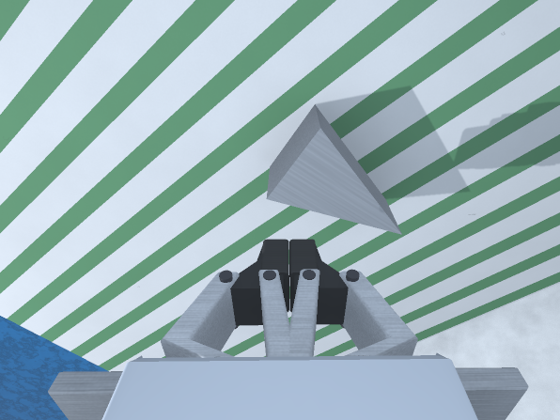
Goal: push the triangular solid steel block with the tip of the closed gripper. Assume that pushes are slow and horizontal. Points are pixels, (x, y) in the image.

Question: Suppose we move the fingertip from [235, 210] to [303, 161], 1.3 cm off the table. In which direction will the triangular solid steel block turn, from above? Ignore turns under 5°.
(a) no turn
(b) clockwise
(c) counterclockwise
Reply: b
